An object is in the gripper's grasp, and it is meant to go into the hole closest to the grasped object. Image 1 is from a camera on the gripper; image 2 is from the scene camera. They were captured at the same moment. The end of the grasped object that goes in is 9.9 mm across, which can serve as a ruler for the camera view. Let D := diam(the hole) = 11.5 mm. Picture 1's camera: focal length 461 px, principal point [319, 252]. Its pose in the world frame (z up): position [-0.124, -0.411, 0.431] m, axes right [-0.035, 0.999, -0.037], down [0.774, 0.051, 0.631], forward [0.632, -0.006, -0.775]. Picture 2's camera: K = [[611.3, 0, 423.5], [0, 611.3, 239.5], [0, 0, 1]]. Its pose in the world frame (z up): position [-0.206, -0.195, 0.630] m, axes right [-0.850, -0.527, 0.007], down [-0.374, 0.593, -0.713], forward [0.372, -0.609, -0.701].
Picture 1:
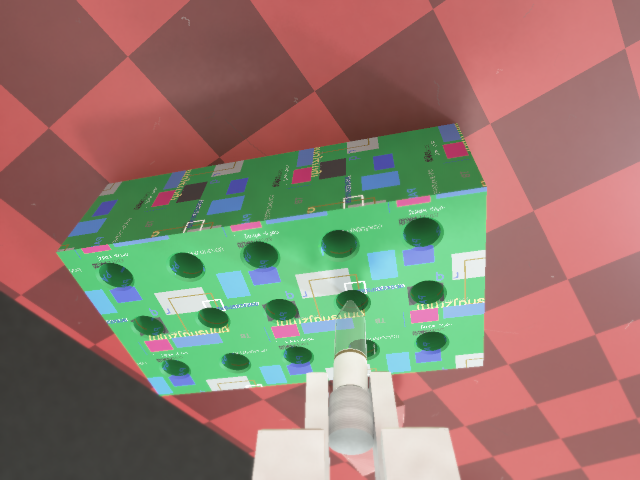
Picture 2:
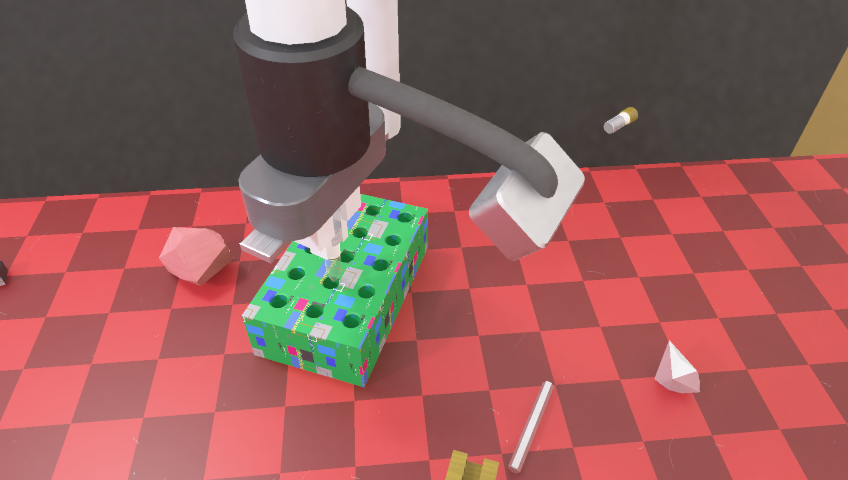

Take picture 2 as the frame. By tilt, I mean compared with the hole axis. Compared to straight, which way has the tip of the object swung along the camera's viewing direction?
Away from the camera
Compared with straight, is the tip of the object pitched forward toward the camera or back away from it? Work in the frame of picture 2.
The tip is pitched back away from the camera.
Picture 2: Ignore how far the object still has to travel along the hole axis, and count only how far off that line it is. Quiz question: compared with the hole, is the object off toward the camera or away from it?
Toward it
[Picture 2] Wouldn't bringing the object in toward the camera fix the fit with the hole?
No
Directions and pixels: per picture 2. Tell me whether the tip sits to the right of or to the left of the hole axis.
right
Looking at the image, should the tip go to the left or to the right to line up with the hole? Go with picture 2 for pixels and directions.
left
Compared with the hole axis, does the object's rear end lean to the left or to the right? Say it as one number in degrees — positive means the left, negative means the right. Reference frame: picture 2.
-3.2
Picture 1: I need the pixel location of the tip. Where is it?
[350, 302]
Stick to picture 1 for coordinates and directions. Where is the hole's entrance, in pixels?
[352, 303]
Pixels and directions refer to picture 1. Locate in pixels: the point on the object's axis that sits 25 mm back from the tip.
[350, 357]
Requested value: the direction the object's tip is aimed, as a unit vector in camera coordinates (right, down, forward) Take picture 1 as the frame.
[0.05, -0.58, 0.81]
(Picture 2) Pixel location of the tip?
[334, 280]
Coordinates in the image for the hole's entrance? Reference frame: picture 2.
[331, 281]
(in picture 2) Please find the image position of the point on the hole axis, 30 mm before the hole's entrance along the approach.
[326, 251]
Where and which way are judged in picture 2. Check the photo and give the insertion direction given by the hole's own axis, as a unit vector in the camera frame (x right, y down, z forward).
[-0.01, 0.71, 0.70]
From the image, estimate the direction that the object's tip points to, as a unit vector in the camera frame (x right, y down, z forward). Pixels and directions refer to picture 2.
[-0.07, 0.70, 0.71]
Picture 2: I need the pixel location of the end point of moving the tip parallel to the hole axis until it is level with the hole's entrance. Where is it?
[334, 282]
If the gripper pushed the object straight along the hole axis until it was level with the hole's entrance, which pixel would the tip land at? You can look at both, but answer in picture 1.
[350, 299]
